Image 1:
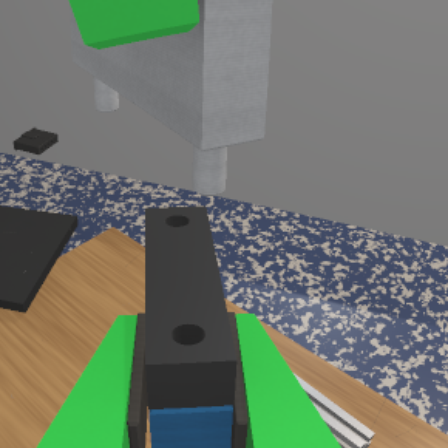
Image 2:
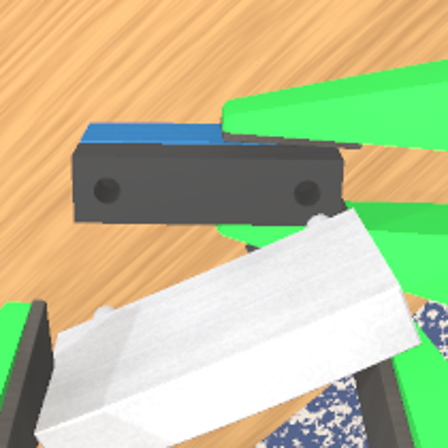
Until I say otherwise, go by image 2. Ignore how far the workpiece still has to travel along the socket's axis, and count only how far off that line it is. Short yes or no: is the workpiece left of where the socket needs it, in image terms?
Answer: No
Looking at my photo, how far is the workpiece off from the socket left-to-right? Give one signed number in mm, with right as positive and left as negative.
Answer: +0.8 mm
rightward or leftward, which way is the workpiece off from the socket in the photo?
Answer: rightward
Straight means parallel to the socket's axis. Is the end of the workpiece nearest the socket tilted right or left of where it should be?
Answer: left
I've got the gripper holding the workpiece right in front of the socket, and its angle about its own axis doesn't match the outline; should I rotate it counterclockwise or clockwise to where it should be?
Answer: Rotate it 24.9° clockwise.
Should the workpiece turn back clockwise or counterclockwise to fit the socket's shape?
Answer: clockwise
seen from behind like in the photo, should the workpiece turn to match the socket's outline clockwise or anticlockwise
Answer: clockwise
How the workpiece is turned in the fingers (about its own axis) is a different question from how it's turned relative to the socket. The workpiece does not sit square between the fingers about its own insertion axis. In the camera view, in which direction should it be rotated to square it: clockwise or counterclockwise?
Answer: Clockwise
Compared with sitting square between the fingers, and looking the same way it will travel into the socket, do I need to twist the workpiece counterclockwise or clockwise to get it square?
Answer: clockwise
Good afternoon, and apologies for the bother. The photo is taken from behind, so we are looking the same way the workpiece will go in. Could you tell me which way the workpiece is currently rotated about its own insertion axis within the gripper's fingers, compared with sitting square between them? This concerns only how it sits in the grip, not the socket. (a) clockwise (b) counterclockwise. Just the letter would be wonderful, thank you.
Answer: b
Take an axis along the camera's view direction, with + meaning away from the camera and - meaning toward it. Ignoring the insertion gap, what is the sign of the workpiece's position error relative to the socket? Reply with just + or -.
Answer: +
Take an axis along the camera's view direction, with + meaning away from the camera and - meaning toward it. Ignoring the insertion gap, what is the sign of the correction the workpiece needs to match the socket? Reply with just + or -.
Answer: -
